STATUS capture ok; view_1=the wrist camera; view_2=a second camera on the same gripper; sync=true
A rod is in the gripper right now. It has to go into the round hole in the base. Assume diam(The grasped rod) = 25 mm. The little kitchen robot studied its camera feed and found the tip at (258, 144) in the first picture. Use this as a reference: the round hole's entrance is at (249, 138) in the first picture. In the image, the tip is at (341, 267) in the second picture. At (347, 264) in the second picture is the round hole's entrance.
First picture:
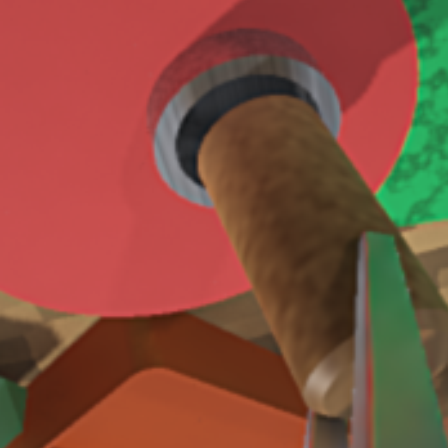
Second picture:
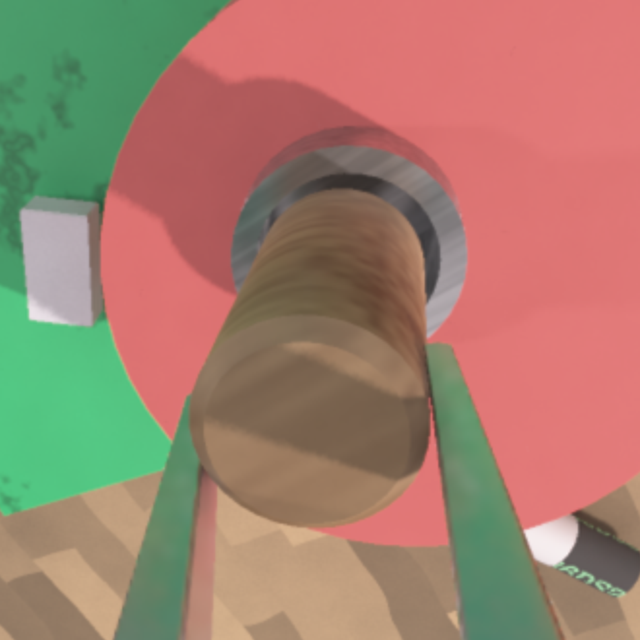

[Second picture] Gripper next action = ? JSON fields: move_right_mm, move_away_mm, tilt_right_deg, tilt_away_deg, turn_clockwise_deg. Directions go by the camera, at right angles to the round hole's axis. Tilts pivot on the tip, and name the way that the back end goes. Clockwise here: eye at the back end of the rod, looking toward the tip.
{"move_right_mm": 0.8, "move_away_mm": 0.7, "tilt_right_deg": 2, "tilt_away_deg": 5, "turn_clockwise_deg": 0}
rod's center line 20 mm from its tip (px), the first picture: (298, 214)
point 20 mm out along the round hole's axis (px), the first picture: (278, 206)
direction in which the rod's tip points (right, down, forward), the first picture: [-0.38, -0.77, 0.50]
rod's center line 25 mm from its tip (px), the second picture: (328, 328)
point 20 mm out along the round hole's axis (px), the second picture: (341, 321)
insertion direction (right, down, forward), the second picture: [0.12, -0.55, 0.83]
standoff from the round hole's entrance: 2.9 mm
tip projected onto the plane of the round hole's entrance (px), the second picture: (342, 259)
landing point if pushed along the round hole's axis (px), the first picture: (254, 135)
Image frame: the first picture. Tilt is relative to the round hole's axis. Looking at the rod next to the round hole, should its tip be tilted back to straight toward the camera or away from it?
Its tip should be tilted back away from the camera.
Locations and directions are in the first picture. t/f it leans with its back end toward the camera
false
